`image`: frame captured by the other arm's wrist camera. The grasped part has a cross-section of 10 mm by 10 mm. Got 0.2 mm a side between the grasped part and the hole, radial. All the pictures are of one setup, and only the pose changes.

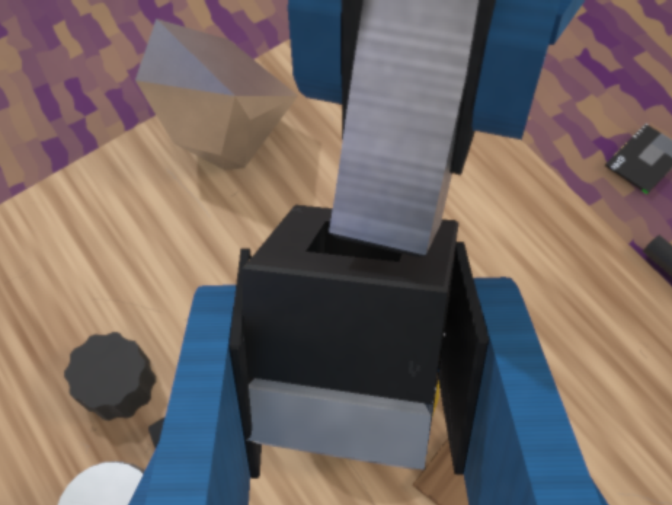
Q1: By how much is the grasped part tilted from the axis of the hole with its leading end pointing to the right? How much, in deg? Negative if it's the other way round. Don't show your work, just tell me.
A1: -6
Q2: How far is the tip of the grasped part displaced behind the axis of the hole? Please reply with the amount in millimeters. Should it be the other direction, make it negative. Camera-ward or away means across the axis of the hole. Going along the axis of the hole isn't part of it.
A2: -4
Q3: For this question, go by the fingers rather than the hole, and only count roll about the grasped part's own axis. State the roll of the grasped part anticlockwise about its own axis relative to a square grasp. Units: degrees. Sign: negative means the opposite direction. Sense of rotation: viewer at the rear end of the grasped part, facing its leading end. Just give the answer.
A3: 0
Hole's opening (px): (359, 240)

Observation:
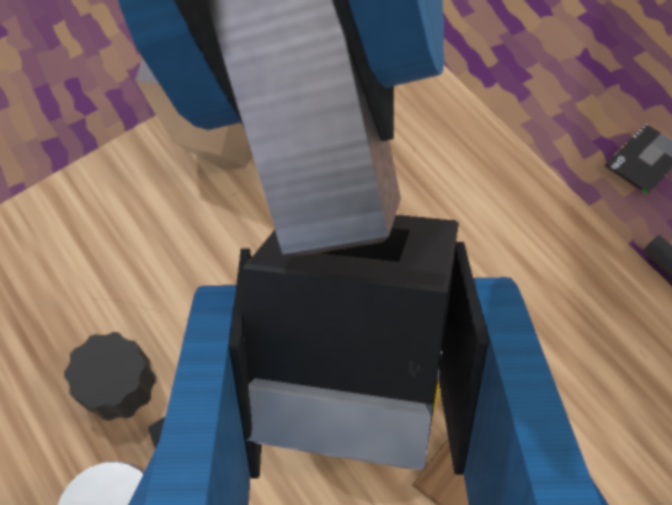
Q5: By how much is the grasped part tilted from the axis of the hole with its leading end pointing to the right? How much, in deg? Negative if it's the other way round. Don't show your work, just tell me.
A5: +16
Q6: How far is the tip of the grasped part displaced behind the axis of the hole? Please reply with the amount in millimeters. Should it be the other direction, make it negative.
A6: -12
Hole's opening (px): (359, 240)

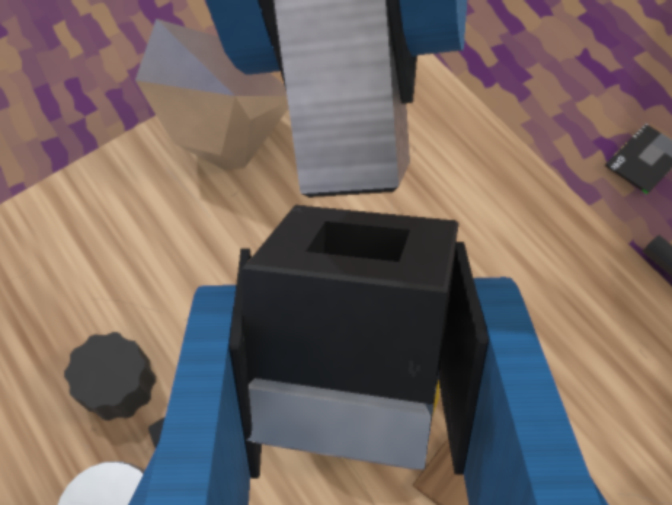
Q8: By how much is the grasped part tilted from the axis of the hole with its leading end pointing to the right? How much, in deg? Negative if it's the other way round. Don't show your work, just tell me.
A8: +9
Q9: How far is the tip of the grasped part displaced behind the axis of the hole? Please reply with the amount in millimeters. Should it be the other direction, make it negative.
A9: -2
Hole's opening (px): (359, 240)
